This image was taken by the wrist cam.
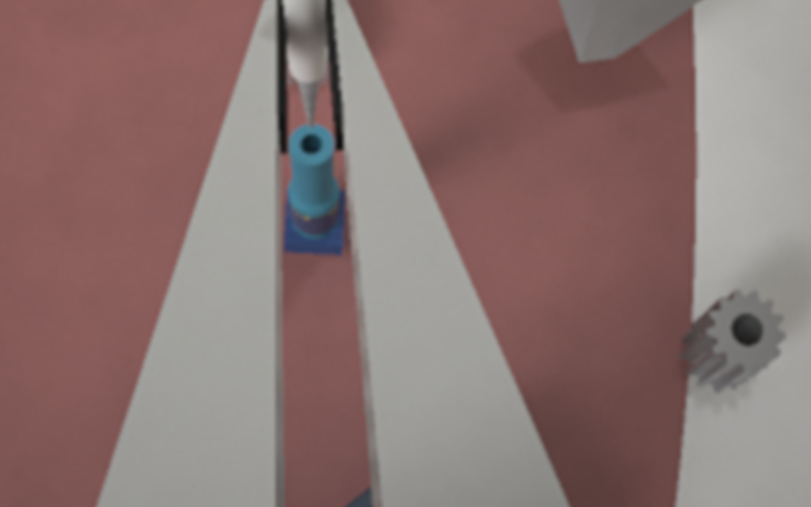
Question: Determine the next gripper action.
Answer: It's lined up and straight, so push it straight in.
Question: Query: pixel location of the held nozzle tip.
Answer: [311, 126]
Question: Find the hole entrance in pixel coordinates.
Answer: [311, 144]
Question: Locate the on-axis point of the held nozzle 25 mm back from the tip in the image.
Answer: [308, 78]
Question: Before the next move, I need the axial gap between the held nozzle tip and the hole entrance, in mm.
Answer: 10.7 mm
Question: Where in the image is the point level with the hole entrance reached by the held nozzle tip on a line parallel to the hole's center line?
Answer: [311, 143]
